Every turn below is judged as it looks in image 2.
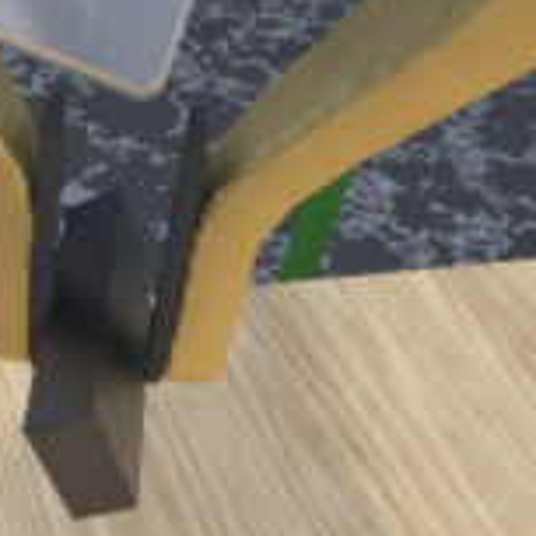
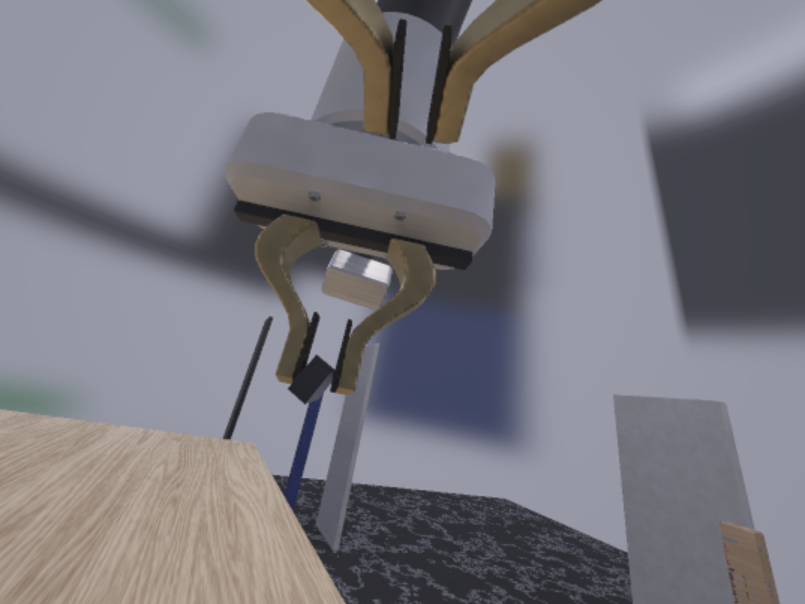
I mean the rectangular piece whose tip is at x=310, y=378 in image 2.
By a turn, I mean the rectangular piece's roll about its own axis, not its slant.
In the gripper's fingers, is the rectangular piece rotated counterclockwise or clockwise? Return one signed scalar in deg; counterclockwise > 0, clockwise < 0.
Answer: -27
